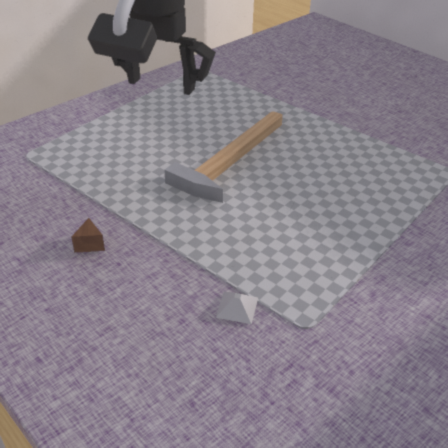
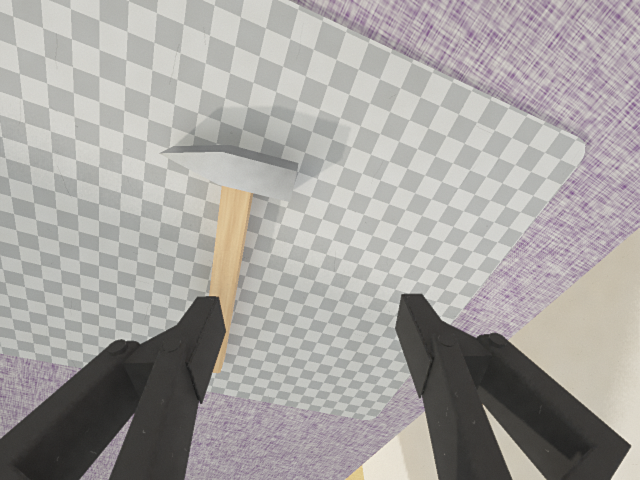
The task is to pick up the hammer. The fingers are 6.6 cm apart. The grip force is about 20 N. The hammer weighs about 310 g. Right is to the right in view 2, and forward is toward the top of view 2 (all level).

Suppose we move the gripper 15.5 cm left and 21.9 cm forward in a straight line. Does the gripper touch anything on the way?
No
